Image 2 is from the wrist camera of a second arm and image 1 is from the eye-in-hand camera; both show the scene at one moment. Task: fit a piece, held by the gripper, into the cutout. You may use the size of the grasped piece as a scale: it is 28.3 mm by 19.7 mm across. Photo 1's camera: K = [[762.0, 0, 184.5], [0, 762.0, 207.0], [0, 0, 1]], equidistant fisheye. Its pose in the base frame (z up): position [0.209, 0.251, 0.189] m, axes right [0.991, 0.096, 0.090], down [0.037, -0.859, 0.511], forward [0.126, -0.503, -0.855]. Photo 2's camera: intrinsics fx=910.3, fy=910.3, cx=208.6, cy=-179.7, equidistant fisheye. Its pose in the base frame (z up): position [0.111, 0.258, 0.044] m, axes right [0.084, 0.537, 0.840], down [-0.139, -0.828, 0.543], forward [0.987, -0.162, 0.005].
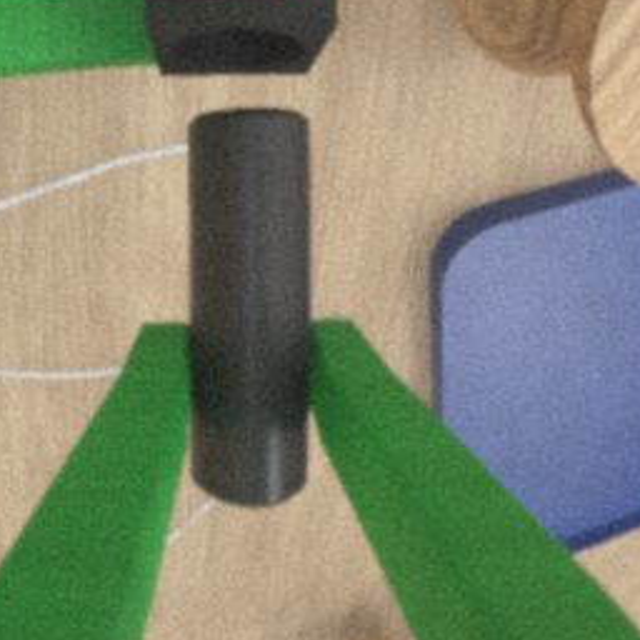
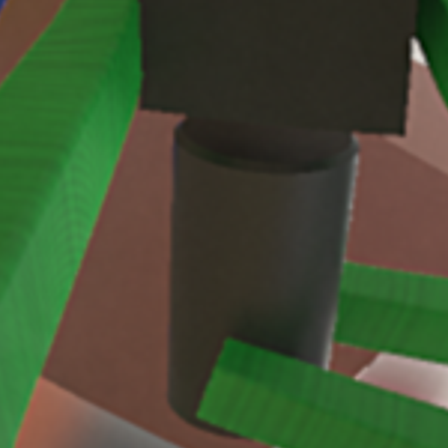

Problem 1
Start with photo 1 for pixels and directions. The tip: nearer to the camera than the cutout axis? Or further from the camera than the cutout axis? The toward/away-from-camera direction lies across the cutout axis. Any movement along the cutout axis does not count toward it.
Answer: further

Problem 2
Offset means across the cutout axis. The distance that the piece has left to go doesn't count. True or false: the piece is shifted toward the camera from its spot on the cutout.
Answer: False

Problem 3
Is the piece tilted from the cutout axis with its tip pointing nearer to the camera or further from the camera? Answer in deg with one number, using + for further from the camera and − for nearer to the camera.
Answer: -2.4

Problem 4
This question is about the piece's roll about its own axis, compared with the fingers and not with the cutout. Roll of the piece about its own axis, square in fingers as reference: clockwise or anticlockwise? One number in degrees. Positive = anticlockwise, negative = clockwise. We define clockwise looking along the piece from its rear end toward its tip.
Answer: -4.5

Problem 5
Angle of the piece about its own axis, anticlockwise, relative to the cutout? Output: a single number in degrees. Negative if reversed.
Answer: -5.5

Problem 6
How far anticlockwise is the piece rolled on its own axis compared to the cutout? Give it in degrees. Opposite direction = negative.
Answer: -5.5
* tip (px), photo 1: x=247, y=116
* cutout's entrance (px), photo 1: x=237, y=53
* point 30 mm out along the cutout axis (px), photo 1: x=240, y=240
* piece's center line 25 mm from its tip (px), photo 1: x=249, y=270
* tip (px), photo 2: x=266, y=132
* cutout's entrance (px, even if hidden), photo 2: x=286, y=80
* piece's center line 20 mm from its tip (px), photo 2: x=258, y=236
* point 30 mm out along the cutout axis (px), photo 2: x=280, y=245
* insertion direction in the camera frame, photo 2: [0.00, -0.98, -0.18]
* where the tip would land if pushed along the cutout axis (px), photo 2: x=268, y=73
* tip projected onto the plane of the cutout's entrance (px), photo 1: x=246, y=57

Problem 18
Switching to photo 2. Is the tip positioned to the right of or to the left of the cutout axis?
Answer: left

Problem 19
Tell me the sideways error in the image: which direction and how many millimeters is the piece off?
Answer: Left, 2.6 mm
